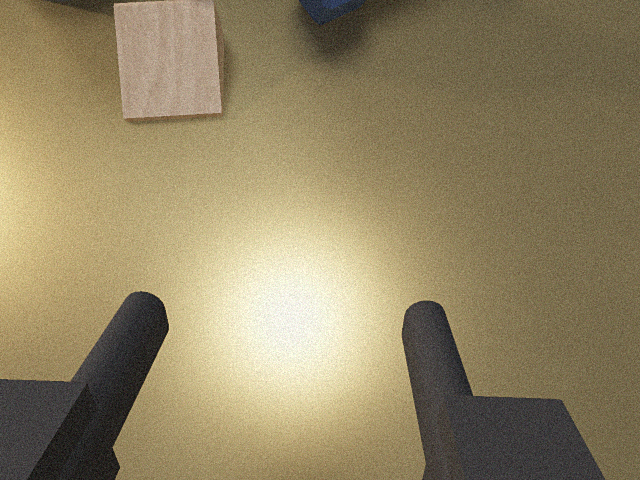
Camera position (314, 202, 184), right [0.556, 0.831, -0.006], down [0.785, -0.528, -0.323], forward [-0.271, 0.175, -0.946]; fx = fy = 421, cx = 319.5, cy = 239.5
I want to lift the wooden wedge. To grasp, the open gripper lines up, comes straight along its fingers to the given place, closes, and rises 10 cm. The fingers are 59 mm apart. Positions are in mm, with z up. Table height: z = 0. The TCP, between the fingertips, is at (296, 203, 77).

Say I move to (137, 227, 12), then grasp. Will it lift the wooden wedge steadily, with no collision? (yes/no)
yes

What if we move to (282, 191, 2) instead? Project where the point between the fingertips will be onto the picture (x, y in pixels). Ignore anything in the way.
(257, 332)

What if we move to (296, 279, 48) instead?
(476, 206)
